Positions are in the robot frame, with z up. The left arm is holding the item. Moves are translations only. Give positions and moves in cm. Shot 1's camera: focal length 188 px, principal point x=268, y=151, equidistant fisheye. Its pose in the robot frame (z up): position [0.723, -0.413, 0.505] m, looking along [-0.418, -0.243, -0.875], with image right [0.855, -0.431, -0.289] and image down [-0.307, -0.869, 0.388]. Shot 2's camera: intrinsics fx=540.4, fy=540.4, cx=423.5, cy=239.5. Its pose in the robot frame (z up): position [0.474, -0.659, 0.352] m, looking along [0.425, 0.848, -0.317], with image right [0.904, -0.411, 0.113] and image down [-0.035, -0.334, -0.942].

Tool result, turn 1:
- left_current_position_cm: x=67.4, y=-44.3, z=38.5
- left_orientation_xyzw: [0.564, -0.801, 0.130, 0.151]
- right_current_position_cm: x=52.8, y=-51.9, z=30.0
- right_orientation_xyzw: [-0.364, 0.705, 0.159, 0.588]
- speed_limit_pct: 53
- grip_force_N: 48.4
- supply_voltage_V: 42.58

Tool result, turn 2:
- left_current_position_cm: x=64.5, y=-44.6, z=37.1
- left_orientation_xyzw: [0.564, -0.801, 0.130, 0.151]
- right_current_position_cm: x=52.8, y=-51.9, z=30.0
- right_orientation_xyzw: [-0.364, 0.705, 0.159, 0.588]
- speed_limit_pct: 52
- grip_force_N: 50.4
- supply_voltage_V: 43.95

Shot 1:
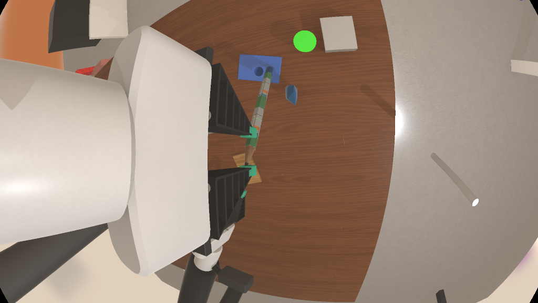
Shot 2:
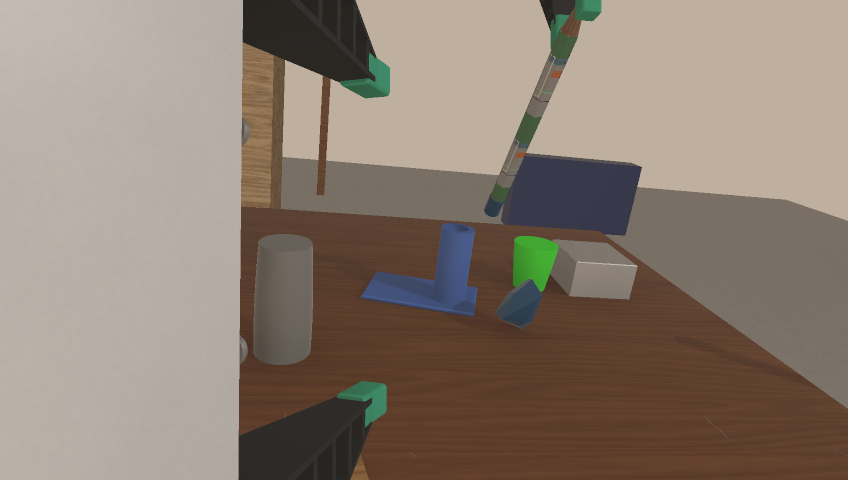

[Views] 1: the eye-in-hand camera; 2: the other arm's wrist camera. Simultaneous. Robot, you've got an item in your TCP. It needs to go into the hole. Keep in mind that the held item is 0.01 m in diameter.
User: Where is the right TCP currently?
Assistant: x=52.8, y=-51.9, z=30.0
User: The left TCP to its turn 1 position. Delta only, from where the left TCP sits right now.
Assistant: x=2.9, y=0.3, z=1.4
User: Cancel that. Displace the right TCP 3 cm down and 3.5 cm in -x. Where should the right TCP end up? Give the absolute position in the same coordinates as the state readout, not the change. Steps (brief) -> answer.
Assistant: Now at x=52.8, y=-51.9, z=30.0
Move by x=-3.5, y=0.0, z=-3.0
x: 52.8 - 3.5 = 49.3
y: -51.9 + 0.0 = -51.9
z: 30.0 - 3.0 = 27.0
=> x=49.3, y=-51.9, z=27.0
